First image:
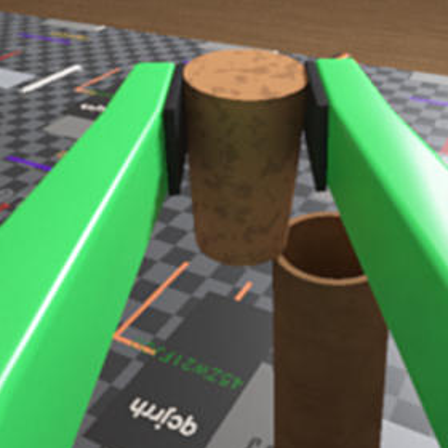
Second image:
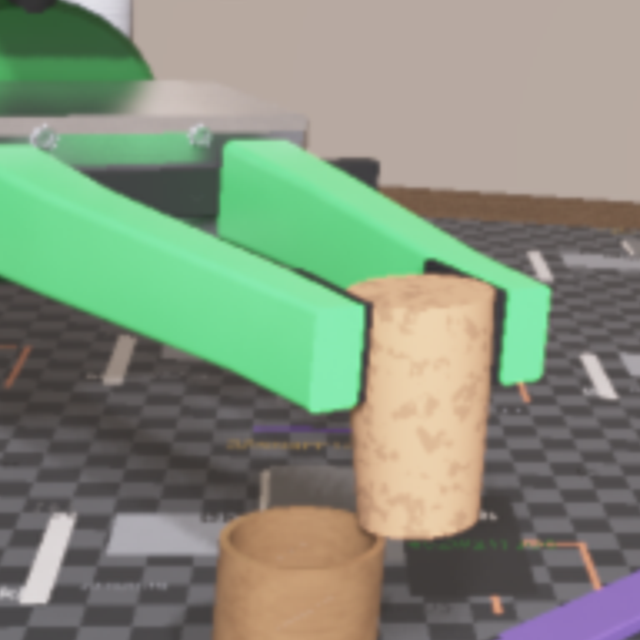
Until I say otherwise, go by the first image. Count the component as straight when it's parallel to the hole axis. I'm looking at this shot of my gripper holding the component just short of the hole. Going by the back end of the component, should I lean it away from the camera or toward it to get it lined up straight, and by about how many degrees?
Away from the camera, 3°

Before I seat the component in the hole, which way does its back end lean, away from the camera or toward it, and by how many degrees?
Toward the camera, by 3 degrees.

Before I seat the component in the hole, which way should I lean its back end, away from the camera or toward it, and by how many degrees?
Away from the camera, by 3 degrees.

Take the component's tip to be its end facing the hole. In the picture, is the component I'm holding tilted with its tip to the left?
Yes

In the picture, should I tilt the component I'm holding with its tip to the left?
No

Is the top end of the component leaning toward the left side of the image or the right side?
Right side

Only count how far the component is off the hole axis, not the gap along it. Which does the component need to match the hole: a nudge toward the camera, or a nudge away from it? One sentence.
It needs a nudge toward the camera.

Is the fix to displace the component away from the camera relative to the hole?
No

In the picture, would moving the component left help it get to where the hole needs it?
No
